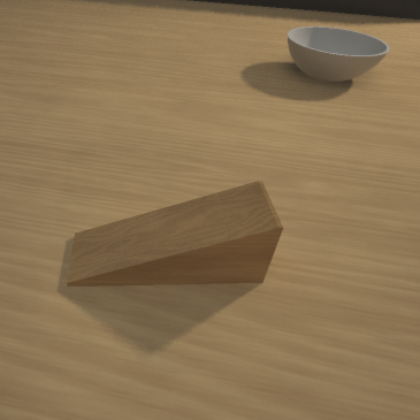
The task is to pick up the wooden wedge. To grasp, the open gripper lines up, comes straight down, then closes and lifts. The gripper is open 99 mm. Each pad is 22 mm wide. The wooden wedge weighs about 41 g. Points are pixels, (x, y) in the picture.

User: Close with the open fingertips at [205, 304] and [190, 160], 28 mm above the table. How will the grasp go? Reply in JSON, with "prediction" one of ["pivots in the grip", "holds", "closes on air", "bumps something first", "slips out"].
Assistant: {"prediction": "holds"}
